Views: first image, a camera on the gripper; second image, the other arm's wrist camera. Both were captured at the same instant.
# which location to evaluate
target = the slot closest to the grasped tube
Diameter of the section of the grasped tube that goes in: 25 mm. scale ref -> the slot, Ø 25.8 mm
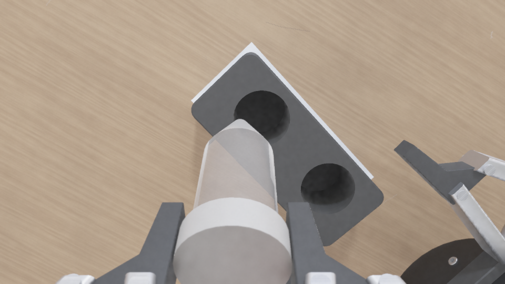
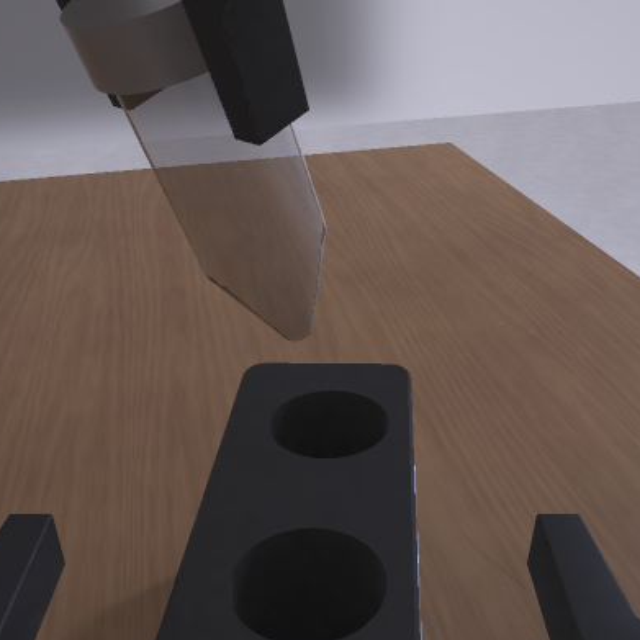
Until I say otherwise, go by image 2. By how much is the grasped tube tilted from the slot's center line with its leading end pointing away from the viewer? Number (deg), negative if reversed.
+13

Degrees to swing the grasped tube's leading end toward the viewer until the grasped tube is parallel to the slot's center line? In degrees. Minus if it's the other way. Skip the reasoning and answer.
+13

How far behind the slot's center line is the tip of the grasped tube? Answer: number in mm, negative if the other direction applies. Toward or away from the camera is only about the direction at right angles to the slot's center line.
+7.3

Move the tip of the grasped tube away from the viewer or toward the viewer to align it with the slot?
Toward

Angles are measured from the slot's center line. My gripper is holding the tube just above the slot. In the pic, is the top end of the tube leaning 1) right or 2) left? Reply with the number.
2

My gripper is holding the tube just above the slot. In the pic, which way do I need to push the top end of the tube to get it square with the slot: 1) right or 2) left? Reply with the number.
1
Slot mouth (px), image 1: [261, 118]
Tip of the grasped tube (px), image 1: [240, 125]
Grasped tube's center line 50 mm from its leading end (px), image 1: [235, 212]
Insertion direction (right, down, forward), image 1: [0.00, -0.24, 0.97]
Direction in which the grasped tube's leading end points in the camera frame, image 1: [0.00, -0.55, 0.84]
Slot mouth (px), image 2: [328, 422]
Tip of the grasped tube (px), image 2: [298, 330]
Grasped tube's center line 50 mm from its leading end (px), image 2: [207, 108]
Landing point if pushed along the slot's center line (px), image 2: [302, 405]
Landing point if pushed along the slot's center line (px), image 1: [241, 117]

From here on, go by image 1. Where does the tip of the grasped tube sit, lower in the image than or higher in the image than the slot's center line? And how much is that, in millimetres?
Higher, 0.6 mm
